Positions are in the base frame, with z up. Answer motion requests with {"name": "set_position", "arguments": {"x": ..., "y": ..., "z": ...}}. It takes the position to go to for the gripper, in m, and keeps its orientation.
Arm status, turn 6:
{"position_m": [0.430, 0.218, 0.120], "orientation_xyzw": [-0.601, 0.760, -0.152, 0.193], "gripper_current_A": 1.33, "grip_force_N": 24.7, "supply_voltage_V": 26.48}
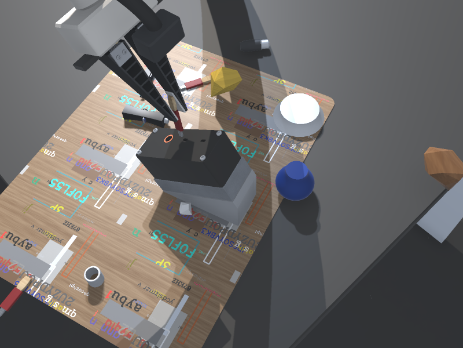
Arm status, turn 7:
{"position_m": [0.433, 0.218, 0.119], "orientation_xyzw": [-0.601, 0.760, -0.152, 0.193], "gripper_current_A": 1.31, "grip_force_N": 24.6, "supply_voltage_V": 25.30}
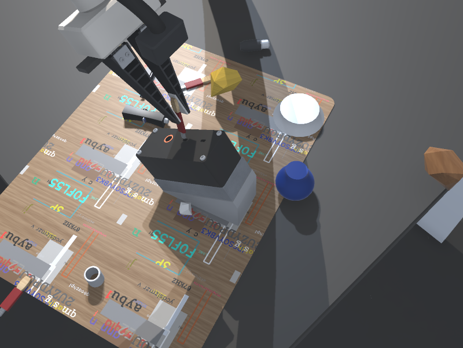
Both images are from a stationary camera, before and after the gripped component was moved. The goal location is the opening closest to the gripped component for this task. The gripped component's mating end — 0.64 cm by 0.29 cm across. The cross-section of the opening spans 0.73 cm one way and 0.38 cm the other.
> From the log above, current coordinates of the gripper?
[0.433, 0.218, 0.119]
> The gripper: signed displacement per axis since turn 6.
[0.003, 0.000, -0.001]
